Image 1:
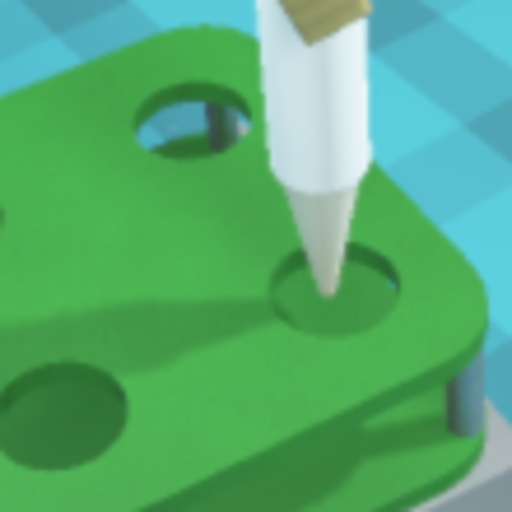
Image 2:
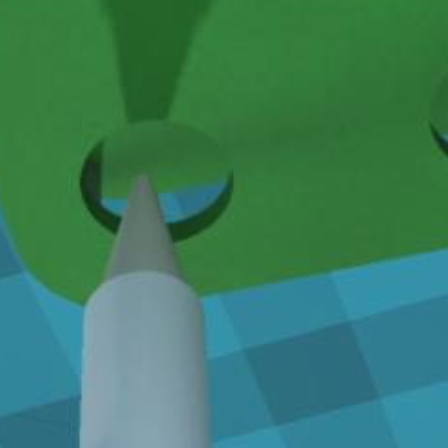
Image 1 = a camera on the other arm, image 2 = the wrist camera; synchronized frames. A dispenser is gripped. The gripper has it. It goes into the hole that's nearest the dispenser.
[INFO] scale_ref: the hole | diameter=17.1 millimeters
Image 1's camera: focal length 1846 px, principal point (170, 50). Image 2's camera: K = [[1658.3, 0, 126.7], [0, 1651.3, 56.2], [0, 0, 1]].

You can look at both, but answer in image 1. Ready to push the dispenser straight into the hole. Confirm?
Yes. It's lined up and straight, so slide it straight in.
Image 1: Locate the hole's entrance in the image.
(334, 287)
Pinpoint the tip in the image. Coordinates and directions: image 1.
(327, 290)
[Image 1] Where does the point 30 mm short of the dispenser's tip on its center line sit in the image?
(316, 112)
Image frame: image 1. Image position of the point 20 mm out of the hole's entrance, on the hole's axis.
(327, 173)
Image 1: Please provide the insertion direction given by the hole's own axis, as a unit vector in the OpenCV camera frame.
[0.10, 0.77, 0.63]
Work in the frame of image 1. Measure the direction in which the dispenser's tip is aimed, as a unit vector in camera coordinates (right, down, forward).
[0.10, 0.77, 0.63]
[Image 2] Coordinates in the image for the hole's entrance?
(156, 183)
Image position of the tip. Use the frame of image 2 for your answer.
(142, 181)
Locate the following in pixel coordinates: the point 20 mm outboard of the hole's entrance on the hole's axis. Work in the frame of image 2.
(159, 300)
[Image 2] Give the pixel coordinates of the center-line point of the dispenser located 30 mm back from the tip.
(145, 369)
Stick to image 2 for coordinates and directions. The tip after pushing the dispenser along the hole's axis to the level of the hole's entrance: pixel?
(142, 174)
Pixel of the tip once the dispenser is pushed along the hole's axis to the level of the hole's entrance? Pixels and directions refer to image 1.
(327, 298)
